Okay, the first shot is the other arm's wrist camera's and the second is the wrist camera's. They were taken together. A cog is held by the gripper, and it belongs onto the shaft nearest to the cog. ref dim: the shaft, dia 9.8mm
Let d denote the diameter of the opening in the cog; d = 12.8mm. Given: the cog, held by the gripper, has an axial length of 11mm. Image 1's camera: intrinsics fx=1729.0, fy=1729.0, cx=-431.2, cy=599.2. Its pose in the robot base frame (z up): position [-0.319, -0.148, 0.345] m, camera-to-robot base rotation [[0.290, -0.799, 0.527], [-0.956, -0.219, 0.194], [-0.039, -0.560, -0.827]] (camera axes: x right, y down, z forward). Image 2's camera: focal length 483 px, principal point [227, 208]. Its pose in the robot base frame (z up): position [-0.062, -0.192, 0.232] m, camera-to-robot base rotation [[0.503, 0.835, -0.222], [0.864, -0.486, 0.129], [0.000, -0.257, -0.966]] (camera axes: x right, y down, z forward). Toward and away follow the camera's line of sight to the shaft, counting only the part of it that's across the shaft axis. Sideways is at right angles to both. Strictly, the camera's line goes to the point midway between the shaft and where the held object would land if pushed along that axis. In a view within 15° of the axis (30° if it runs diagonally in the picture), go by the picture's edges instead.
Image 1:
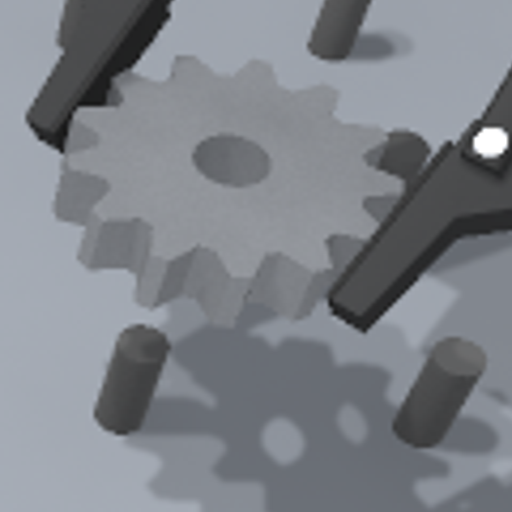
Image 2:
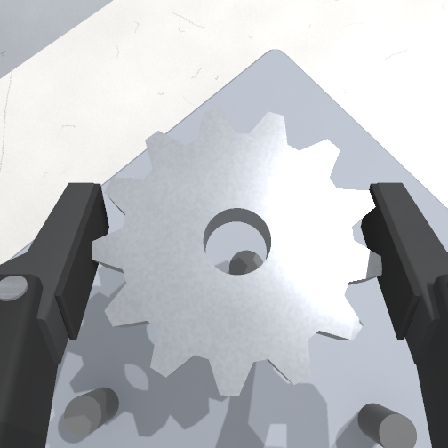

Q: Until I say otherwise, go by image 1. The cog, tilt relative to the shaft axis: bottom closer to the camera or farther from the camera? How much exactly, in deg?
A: 0 deg
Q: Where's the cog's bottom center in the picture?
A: [213, 211]
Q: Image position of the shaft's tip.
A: [143, 343]
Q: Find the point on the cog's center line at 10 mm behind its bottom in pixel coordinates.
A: [229, 166]
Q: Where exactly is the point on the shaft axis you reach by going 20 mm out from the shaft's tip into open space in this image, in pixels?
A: [169, 268]
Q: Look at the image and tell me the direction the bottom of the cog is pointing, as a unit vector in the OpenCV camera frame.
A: [0.04, 0.56, 0.83]
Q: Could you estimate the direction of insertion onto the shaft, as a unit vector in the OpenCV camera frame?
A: [0.04, 0.56, 0.83]
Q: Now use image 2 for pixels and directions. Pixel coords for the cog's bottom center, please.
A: [236, 251]
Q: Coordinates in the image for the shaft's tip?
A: [246, 267]
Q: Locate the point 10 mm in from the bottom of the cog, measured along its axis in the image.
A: [237, 242]
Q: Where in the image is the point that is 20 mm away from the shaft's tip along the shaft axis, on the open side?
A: [249, 256]
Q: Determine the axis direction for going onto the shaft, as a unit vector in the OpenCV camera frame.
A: [0.00, 0.26, 0.97]
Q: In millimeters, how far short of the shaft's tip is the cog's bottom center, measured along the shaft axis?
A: 35.2 mm
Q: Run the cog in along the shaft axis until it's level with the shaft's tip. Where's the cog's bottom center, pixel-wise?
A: [234, 272]
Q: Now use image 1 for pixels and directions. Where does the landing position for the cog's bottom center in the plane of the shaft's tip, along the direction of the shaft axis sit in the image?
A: [163, 349]
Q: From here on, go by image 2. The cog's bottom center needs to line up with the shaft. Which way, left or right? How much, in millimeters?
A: right, 3.6 mm
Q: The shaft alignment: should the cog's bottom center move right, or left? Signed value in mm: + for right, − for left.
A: 3.6
